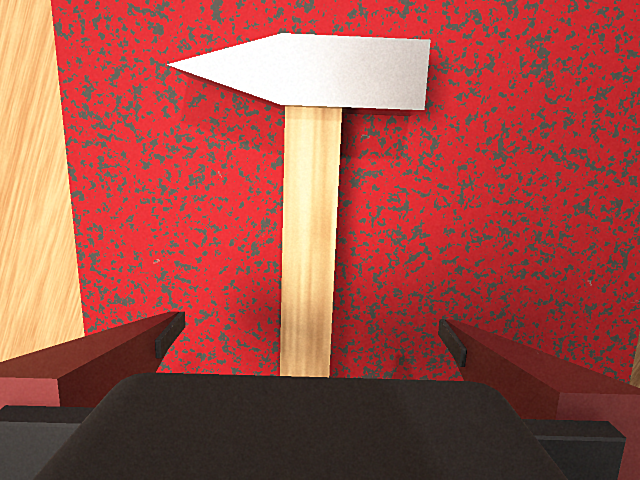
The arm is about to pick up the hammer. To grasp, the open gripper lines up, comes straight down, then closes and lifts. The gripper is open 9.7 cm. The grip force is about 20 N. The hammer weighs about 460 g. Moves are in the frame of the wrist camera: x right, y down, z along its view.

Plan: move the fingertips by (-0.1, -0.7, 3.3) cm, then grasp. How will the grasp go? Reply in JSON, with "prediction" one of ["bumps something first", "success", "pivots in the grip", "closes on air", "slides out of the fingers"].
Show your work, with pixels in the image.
Open fingertips: (207, 290) and (415, 296)
Their height above the table: 1.4 cm
Way in: clear.
The fingers overlap it by 0.6 cm from their tips.
Width at the pads: 2.3 cm
Once gripped, the pads press on it head-on.
Weight: about 460 g
Center of mass: (321, 104), 8.4 cm horizontally from the middle of where it's gripped
That's more twist than the pads can resist.
Answer: {"prediction": "pivots in the grip"}

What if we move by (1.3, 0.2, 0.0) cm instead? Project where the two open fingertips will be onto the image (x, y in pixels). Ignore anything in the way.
(220, 324) and (473, 331)

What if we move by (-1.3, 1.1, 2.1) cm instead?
(170, 336) and (394, 342)

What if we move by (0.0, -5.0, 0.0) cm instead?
(185, 188) and (438, 196)

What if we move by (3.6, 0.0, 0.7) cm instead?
(280, 315) and (522, 322)

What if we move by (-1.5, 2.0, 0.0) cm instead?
(146, 371) and (399, 378)

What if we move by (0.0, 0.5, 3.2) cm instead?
(208, 317) and (418, 323)

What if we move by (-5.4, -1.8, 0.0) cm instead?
(43, 272) and (297, 279)

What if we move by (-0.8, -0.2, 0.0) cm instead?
(165, 314) and (418, 322)
